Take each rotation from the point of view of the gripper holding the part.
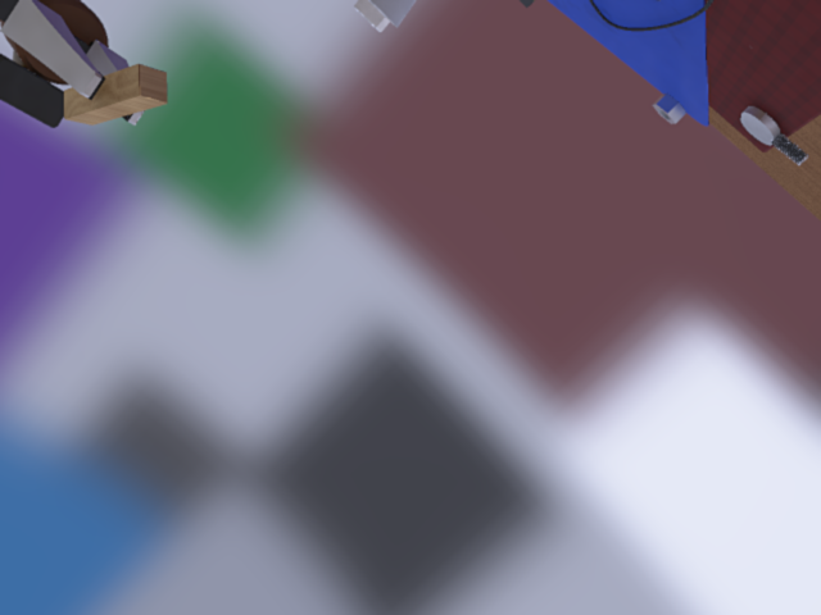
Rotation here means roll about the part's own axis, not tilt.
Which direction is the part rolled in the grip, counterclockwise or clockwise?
clockwise
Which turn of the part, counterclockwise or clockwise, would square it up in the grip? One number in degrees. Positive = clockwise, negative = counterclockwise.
-18
